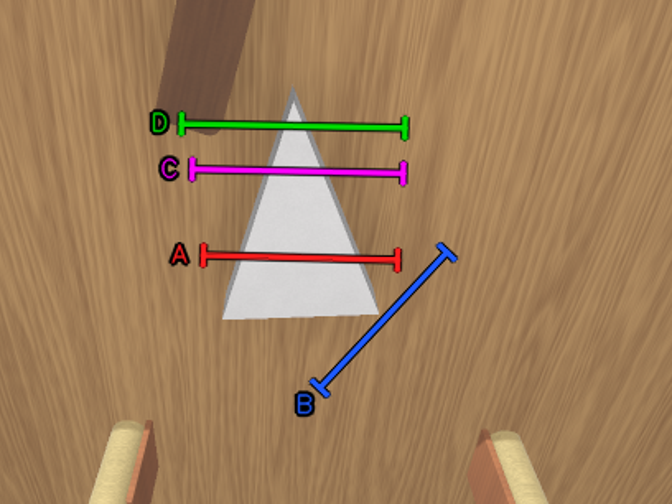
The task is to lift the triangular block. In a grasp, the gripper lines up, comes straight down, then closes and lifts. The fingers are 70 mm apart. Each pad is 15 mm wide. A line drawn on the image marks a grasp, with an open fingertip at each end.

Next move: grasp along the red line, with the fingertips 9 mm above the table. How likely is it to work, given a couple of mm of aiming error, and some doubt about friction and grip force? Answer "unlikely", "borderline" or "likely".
likely
